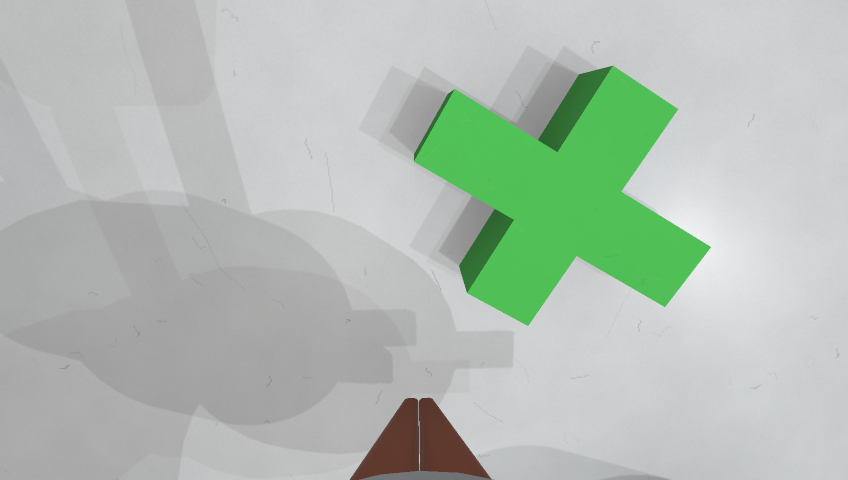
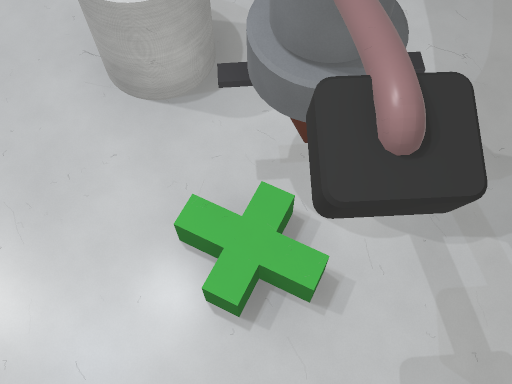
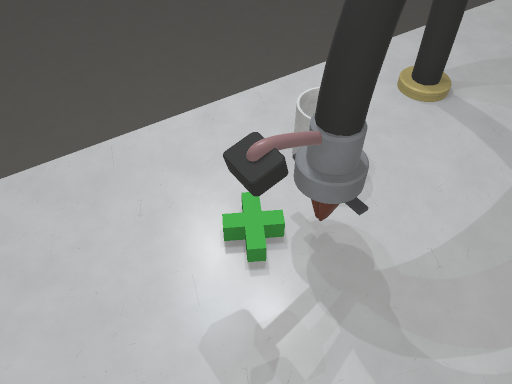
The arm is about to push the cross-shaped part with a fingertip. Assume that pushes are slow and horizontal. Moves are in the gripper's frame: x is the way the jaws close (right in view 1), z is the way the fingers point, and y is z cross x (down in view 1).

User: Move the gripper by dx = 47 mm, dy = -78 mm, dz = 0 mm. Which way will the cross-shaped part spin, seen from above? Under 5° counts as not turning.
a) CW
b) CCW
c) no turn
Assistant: c

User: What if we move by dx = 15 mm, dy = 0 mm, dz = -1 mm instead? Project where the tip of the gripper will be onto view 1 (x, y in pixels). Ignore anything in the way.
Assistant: (461, 414)
